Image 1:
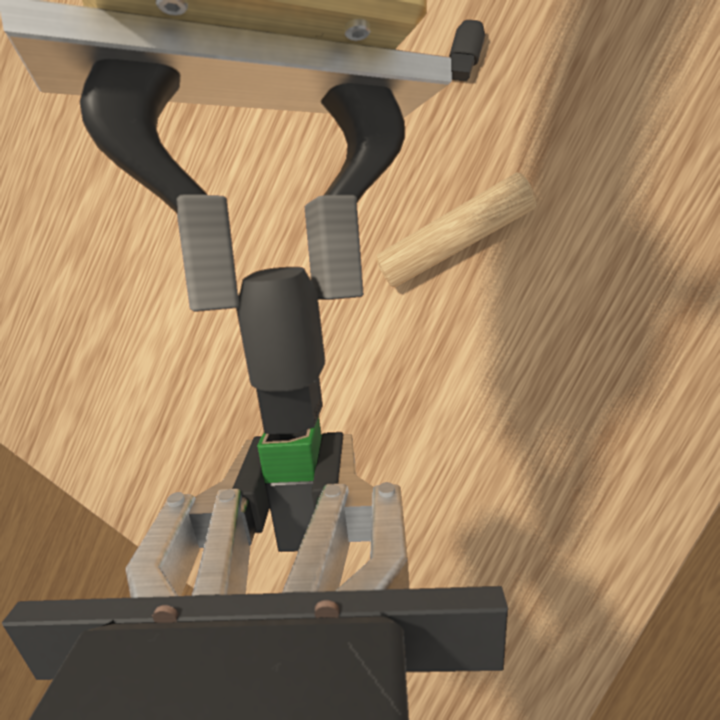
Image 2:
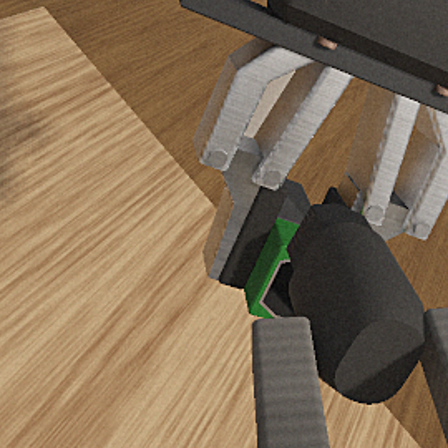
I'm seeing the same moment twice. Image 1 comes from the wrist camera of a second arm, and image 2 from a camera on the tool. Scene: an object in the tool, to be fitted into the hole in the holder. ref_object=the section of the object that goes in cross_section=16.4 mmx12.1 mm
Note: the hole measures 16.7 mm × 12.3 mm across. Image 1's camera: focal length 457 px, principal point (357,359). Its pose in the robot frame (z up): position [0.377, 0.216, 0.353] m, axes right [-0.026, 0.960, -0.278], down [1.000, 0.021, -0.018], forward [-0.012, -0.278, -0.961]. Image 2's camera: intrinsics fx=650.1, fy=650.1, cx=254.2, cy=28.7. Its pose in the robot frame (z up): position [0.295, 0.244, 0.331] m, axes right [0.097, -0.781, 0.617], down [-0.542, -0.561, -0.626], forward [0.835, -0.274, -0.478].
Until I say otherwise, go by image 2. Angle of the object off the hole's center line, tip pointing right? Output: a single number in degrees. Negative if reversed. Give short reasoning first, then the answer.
Tip at (322,235)
30 mm back along its center line: (365,331)
If it were straight, that would be at (365,331)
The difference has a component of 0.0 px left
At about 5.75 px/mm, that's 0.0 / 5.75 = 0.0 mm
Its back end leans asin(0.0 / 30) = 0° that way
So: 0

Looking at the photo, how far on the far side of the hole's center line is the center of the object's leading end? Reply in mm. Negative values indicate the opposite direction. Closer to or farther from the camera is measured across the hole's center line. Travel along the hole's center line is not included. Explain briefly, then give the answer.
Image 2: tip at (322,235), hole at (293,289)
Image 1: tip at (296,417), hole at (289,427)
Let g be the gap along the axis, d the offset away from image 2's camera, and s the offset to the right in image 2
s ≈ 10.6 mm
In image 2 it looks -8.2 mm out along the axis: 0.62 g + 0.78 d - 0.04 s = -8.2
In image 1 it looks 2.2 mm out along the axis: 0.88 g + 0.42 d - 0.24 s = 2.2
Solving: g = 16.4 mm, d = -23.0 mm
So: -23.0

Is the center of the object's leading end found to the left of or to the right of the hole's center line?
Right
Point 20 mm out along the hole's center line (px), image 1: (280,369)
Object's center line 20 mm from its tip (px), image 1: (285,344)
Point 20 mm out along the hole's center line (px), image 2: (312,346)
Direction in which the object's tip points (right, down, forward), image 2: [-0.15, -0.25, 0.96]
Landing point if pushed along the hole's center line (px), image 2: (305,198)
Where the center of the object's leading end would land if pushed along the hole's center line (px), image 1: (304,470)

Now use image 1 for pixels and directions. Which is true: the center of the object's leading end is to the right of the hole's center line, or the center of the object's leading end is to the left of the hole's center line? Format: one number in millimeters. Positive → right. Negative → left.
2.2

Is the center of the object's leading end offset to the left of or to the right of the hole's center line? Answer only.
Right
